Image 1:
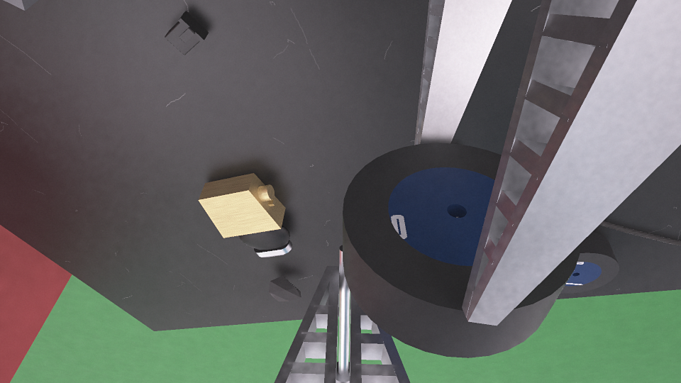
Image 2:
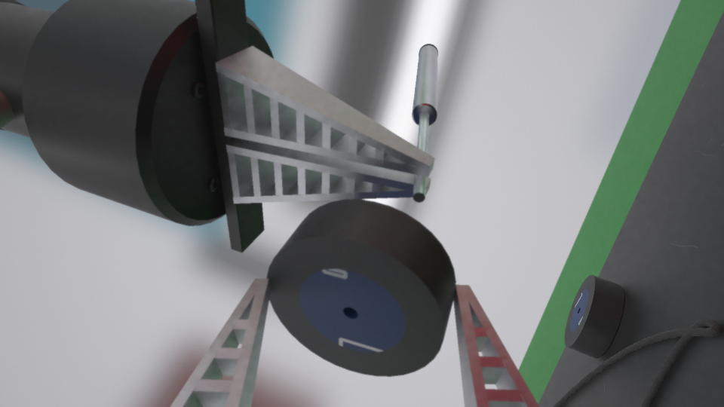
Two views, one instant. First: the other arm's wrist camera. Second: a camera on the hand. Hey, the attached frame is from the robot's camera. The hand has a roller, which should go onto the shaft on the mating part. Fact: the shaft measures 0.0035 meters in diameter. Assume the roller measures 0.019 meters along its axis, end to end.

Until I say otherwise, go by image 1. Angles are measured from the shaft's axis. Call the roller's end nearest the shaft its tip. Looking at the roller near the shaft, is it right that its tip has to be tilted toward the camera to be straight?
Yes
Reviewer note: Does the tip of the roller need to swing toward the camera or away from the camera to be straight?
The tip needs to swing 11° toward the camera.
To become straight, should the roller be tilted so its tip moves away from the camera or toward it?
It should be tilted so its tip moves toward the camera.
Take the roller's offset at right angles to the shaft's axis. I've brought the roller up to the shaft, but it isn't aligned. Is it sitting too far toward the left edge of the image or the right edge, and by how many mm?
The right edge, 26.5 mm
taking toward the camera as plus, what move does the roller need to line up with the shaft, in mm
-7.4 mm
